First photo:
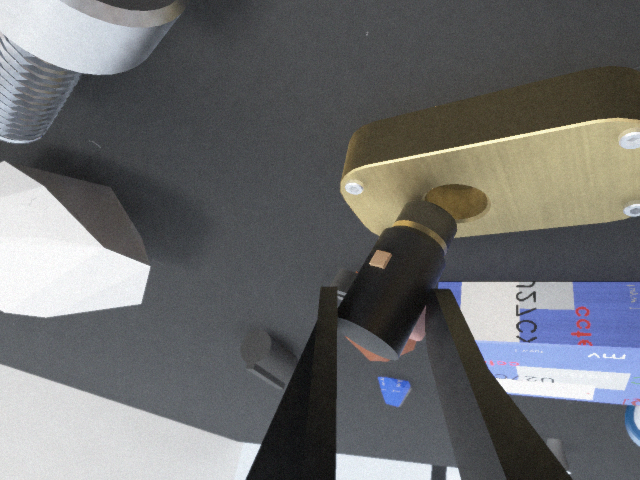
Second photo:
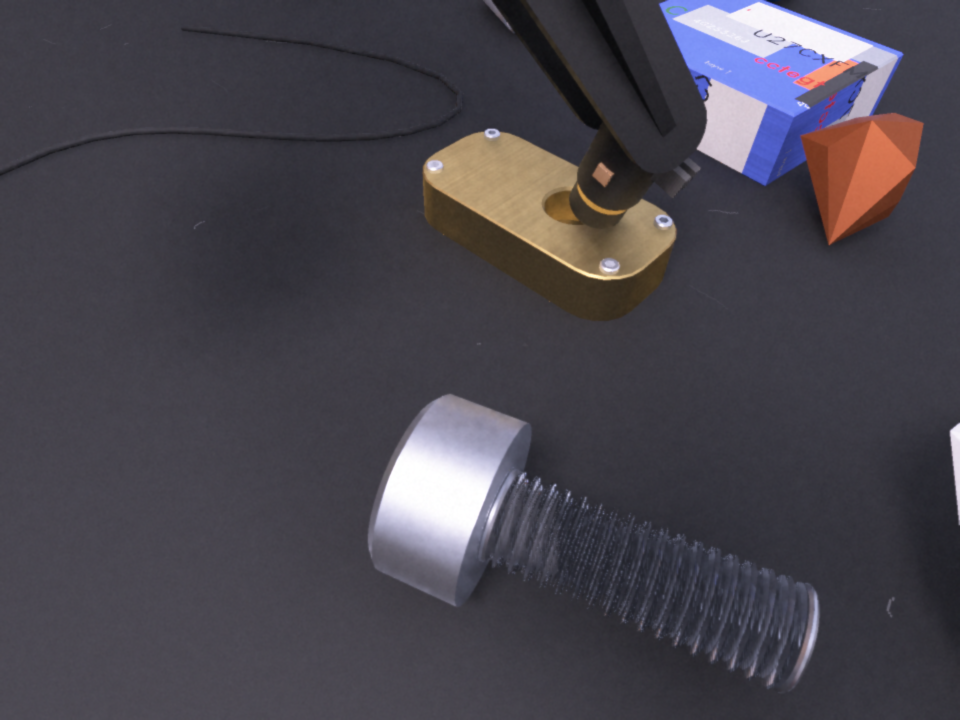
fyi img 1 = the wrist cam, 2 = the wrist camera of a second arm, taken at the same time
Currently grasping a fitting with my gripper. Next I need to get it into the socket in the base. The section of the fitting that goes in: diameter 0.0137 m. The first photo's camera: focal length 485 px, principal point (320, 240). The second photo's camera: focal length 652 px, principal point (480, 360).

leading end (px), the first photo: (430, 217)
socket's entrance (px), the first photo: (455, 204)
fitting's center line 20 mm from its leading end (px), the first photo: (392, 287)
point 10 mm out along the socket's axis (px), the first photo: (452, 241)
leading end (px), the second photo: (595, 206)
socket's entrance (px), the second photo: (573, 205)
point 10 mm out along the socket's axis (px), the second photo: (579, 169)
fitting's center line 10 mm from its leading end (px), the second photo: (612, 179)
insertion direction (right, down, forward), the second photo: [-0.02, 0.65, 0.76]
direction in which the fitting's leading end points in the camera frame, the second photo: [-0.22, 0.39, 0.89]
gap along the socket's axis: 2.4 mm
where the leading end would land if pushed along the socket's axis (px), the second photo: (593, 214)
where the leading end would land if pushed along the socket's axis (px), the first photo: (431, 209)
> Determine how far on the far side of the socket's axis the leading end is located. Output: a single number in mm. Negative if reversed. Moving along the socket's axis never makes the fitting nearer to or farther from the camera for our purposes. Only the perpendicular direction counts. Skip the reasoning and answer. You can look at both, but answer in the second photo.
-2.6
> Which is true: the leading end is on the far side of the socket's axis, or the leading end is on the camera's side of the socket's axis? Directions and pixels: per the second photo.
camera's side
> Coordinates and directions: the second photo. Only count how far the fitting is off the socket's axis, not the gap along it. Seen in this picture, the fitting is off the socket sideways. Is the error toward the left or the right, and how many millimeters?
Toward the right, 5.2 mm
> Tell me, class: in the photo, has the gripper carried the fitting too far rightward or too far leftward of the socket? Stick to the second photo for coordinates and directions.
It has carried it too far rightward.
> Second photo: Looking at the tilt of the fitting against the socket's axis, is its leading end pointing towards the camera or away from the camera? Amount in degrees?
14 degrees away
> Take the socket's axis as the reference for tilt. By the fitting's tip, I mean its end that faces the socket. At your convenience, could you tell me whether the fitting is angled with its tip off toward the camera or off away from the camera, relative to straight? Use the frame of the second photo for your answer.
Away
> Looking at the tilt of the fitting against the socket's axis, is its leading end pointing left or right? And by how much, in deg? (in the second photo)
15 degrees left
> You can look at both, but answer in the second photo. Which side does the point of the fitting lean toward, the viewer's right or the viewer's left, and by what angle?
The viewer's left, 15°
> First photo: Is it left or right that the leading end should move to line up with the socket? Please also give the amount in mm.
5.3 mm right
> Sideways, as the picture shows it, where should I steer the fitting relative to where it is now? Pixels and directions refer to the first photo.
Further right
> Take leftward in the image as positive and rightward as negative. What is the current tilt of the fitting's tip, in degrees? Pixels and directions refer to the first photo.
-20°
